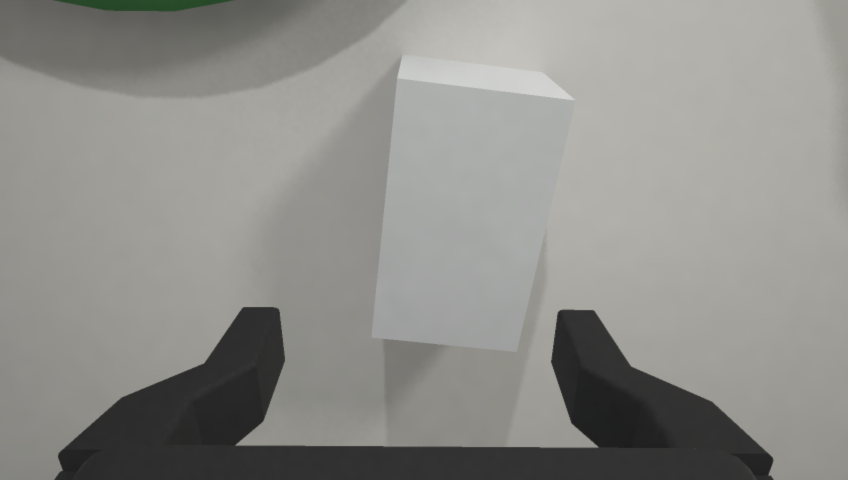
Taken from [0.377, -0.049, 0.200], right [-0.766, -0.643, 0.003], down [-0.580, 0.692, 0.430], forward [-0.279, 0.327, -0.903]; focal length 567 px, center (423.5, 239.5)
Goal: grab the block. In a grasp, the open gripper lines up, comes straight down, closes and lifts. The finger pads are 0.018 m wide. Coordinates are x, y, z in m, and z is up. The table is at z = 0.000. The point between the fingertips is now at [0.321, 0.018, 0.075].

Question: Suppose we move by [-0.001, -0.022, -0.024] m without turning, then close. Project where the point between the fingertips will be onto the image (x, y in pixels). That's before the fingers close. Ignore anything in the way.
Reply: [468, 242]

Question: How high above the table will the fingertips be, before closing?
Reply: 0.051 m

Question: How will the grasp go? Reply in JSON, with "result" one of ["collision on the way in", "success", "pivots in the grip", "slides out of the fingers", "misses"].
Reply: {"result": "misses"}

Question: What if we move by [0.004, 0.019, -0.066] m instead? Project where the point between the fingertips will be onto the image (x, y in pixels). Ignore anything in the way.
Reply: [378, 262]

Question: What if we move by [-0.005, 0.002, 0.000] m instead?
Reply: [427, 351]

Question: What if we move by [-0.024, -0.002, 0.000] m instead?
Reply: [491, 377]

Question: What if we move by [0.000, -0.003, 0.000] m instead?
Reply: [424, 330]

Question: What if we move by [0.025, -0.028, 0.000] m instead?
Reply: [413, 206]

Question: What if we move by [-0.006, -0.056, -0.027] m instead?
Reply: [564, 162]

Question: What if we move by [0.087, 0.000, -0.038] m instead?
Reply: [183, 94]
